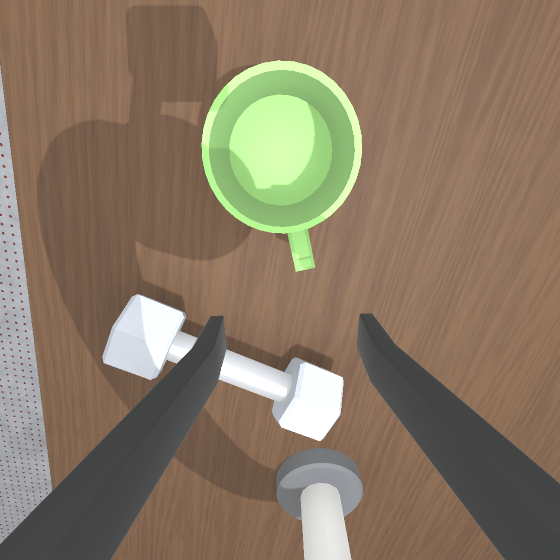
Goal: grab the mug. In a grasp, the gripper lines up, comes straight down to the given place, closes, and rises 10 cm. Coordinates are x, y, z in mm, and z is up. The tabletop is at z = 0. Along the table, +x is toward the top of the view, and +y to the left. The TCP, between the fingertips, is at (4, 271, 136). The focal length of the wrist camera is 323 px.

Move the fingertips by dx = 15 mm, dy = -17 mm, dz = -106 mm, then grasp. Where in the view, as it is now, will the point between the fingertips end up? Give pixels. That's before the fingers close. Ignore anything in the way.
(310, 231)

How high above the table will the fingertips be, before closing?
29 mm

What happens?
It's held firmly, and lifts cleanly.

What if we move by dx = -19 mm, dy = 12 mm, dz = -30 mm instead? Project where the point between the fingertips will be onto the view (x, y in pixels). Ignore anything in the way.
(264, 334)

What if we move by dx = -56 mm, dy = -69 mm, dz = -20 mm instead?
(422, 406)
